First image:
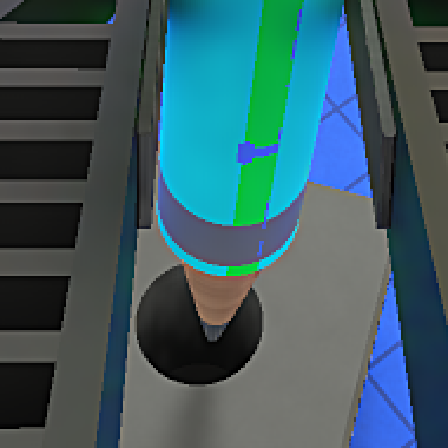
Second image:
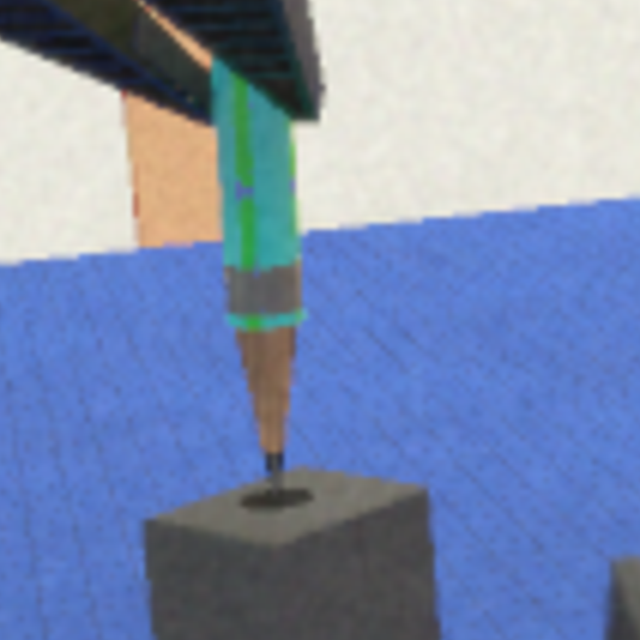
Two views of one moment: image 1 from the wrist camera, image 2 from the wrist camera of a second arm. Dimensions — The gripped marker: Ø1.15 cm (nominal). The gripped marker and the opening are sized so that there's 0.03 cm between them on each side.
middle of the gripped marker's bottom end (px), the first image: (212, 335)
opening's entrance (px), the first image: (199, 321)
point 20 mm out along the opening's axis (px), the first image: (200, 230)
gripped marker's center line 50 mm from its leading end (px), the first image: (247, 58)
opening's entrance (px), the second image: (275, 499)
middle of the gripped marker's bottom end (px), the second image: (275, 491)
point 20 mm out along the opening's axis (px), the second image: (264, 372)
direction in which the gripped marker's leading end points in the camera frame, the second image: [0.04, 0.97, 0.24]
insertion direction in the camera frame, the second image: [0.07, 0.97, 0.22]
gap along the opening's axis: 1.8 mm
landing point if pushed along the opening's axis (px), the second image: (276, 503)
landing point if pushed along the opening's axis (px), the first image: (212, 342)
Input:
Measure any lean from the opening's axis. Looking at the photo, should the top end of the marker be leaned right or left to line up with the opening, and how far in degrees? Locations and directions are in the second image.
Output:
Left, 2°
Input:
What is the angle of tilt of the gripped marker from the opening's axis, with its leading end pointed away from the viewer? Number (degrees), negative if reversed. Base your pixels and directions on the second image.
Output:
1
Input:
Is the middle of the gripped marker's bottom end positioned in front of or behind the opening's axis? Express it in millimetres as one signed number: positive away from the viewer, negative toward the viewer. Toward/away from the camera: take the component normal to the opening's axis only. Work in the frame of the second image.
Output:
-2.4
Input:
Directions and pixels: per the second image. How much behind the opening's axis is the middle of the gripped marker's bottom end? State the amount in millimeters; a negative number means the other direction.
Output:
-2.4
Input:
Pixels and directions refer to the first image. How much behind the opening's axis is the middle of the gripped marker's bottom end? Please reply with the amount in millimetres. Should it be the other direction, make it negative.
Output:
-2.0
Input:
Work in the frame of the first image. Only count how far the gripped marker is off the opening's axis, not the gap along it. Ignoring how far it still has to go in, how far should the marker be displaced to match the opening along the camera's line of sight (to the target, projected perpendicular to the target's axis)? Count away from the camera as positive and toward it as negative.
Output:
+2.0 mm
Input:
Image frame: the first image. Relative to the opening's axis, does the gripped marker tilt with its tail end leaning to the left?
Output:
no
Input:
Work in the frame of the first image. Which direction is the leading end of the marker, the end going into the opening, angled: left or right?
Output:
left
